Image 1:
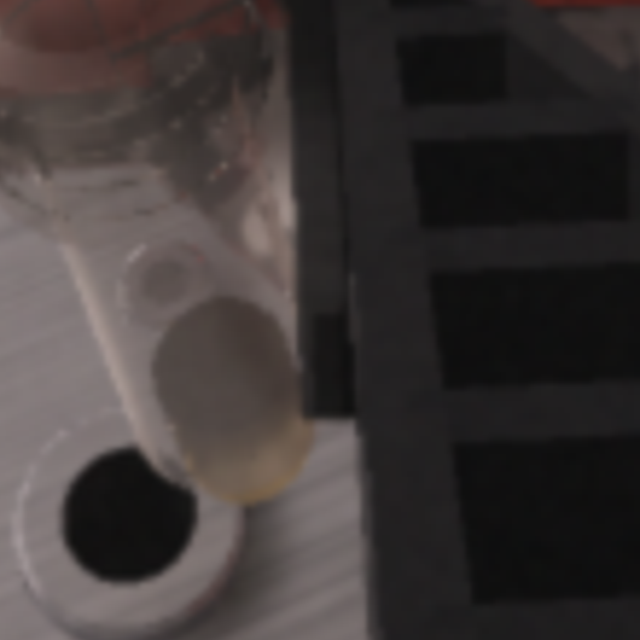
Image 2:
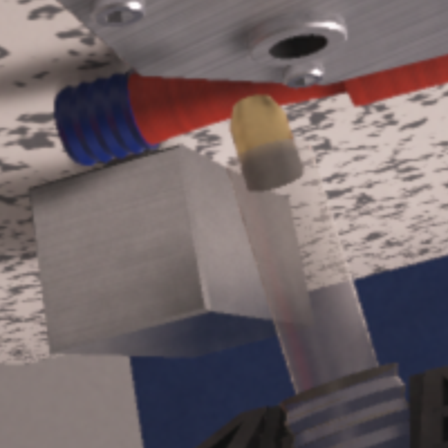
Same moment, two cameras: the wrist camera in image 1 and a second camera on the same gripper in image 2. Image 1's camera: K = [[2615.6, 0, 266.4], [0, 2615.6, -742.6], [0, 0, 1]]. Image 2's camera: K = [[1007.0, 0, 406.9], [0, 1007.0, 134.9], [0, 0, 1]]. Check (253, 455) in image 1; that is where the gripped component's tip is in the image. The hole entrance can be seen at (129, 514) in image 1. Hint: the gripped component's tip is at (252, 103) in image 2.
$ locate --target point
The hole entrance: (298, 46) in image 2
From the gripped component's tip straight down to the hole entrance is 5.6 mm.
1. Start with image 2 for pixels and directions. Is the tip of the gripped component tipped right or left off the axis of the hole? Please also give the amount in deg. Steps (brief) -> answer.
Tip at (252, 103)
30 mm back along its center line: (324, 338)
If it were straight, that would be at (300, 346)
The difference has a component of 25.8 px right
At about 8.82 px/mm, that's 25.8 / 8.82 = 2.9 mm
Its back end leans asin(2.9 / 30) = 6° that way, so its tip points left
Answer: 6° left
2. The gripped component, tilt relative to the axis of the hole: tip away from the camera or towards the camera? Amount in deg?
2° away
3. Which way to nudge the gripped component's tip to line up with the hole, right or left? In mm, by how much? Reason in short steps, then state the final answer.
Tip at (252, 103), hole at (298, 46)
Gap along the axis ≈ 5.6 mm
Pushed straight in, it lands at (243, 61)
Its miss has a component of 56.8 px left
Scale that way ≈ 8.13 px/mm
Offset = 56.8 / 8.13 = 7.0 mm
Answer: 7.0 mm right
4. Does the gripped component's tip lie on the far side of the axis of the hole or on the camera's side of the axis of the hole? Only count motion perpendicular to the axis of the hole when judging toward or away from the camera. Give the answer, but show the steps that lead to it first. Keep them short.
Image 2: tip at (252, 103), hole at (298, 46)
Image 1: tip at (253, 455), hole at (129, 514)
Let g be the gap along the axis, d the offset away from image 2's camera, and s the offset to the right in image 2
s ≈ -7.0 mm
In image 2 it looks 5.6 mm out along the axis: 0.93 g + 0.37 d + 0.01 s = 5.6
In image 1 it looks 1.3 mm out along the axis: 0.43 g + 0.85 d + 0.32 s = 1.3
Solving: g = 5.6 mm, d = 1.4 mm
Answer: far side
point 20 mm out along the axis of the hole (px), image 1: (93, 326)
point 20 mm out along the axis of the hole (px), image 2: (331, 201)
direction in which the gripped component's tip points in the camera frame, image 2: [-0.32, -0.90, 0.29]
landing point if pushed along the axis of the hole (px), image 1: (259, 504)
